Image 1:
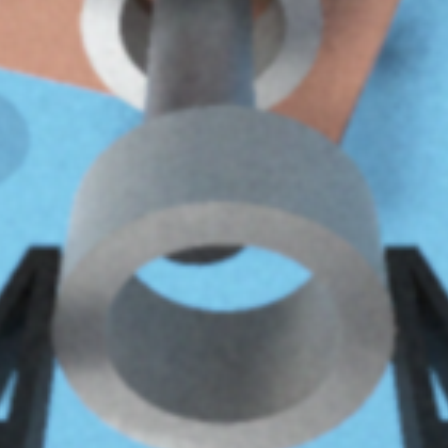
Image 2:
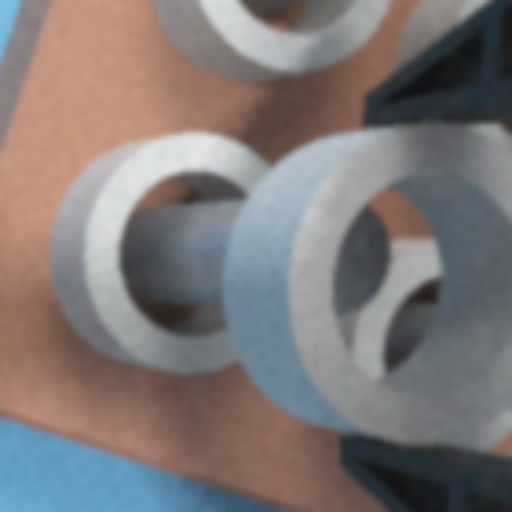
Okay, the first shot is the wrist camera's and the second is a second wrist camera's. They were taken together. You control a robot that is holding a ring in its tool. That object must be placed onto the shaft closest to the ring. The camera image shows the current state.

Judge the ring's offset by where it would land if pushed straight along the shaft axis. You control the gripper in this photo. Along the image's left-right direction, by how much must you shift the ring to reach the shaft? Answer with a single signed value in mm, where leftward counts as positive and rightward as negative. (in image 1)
+2.2 mm
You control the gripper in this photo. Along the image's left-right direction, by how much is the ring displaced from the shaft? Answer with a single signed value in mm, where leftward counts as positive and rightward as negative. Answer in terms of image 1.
-2.2 mm
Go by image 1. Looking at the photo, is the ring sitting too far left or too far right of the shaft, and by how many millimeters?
Too far right, 2.2 mm
